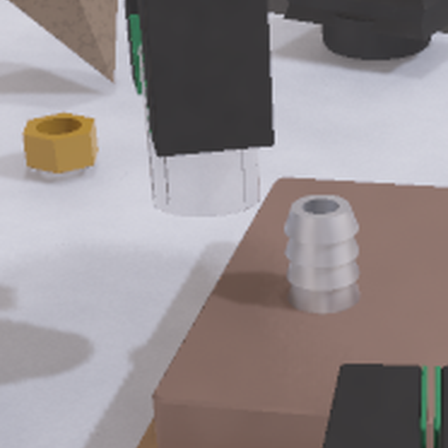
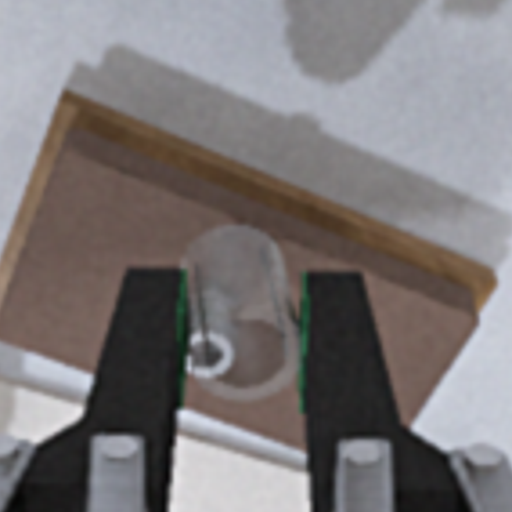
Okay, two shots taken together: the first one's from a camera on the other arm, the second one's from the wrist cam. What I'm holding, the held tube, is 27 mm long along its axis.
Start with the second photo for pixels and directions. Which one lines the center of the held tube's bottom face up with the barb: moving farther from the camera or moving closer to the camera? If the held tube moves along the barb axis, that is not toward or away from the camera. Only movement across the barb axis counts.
farther

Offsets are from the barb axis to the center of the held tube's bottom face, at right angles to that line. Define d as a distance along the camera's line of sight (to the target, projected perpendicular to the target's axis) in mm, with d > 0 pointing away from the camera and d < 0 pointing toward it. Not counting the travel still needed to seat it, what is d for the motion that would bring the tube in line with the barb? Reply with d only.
19.7

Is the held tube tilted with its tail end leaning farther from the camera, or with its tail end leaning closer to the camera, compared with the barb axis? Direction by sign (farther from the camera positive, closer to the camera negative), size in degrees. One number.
1

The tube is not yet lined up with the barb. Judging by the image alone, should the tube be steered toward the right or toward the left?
Toward the left

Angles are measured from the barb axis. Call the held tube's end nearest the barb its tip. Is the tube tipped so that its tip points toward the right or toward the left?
Its tip points toward the left.

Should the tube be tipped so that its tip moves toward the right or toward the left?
Its tip should move toward the right.
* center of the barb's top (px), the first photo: [320, 206]
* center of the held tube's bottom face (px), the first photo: [206, 200]
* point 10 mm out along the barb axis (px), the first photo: [318, 153]
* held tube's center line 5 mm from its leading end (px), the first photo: [204, 173]
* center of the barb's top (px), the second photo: [205, 354]
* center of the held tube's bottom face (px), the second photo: [232, 270]
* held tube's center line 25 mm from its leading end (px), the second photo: [245, 347]
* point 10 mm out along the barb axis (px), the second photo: [203, 384]
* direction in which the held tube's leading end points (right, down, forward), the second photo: [-0.09, -0.55, 0.83]
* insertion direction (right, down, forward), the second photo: [0.02, -0.54, 0.84]
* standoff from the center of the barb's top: 1.2 mm
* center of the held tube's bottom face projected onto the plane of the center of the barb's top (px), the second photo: [232, 267]
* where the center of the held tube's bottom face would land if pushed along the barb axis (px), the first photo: [207, 206]
